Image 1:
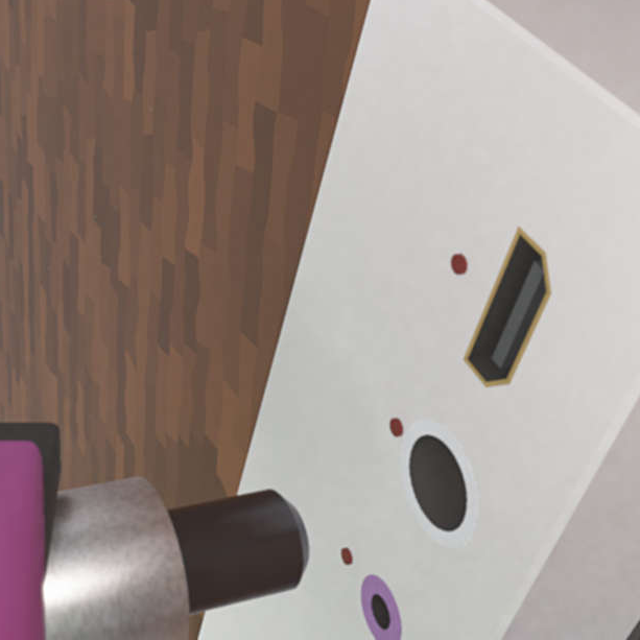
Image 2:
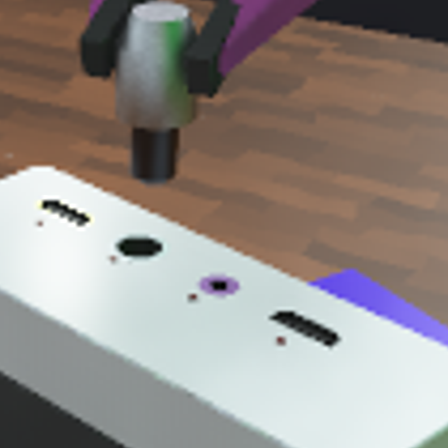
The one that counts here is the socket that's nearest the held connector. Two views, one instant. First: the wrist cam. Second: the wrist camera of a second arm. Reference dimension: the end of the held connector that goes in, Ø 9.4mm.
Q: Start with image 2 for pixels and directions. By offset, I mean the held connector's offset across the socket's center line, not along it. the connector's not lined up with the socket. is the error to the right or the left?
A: to the right
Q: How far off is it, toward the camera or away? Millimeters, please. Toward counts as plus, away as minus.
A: +0.8 mm
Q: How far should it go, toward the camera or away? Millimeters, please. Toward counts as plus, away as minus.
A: -0.8 mm
